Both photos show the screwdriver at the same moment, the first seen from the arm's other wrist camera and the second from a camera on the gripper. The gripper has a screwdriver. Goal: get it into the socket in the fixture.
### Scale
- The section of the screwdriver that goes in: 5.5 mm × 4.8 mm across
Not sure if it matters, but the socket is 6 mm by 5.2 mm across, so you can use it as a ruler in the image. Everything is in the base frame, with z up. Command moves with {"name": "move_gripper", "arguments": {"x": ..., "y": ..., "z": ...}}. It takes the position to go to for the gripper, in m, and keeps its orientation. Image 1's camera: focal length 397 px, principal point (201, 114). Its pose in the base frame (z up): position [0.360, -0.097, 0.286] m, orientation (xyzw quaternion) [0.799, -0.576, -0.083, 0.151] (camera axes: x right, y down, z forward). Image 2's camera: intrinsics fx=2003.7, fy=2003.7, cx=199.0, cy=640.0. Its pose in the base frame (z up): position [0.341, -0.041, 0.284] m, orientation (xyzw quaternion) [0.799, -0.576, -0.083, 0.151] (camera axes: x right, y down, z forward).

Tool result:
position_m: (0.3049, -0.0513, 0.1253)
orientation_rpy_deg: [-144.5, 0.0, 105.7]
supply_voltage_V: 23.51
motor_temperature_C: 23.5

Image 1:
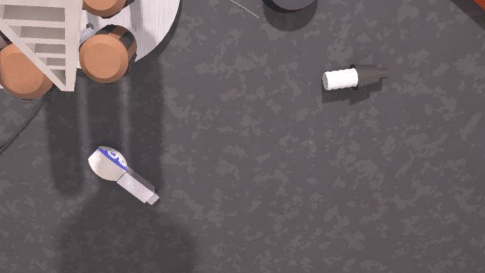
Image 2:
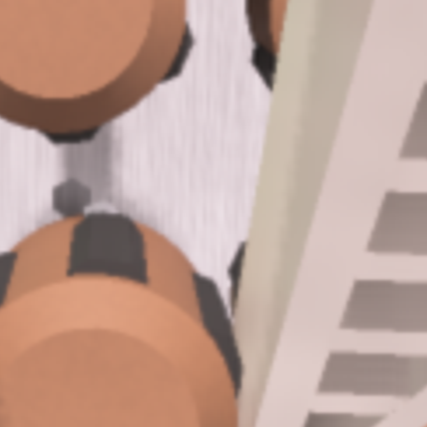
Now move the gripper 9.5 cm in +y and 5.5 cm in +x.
{"name": "move_gripper", "arguments": {"x": 0.3599, "y": 0.0437, "z": 0.1253}}
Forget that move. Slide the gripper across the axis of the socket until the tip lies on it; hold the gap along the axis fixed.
{"name": "move_gripper", "arguments": {"x": 0.3038, "y": -0.0474, "z": 0.1253}}
